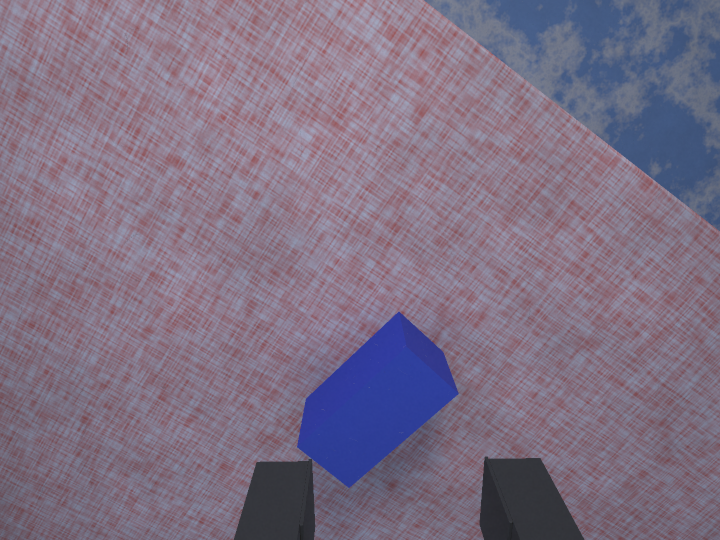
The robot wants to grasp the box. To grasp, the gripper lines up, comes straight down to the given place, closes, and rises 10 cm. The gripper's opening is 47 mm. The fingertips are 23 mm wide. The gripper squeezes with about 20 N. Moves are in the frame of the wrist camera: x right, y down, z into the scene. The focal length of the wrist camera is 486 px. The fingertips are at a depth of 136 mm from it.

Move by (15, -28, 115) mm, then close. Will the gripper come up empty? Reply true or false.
true

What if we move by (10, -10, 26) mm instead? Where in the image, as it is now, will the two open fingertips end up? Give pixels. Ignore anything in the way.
(350, 426) and (490, 424)
